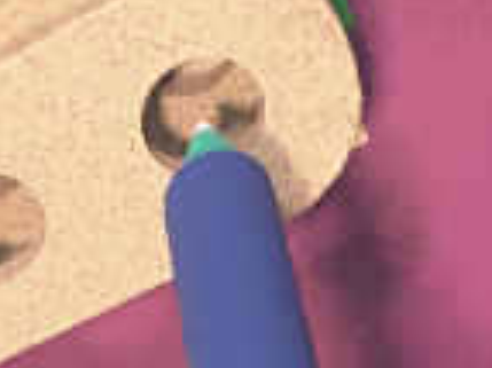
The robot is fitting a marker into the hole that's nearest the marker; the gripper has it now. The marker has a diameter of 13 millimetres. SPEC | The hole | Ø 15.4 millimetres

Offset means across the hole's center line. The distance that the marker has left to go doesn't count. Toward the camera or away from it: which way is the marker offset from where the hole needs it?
Away
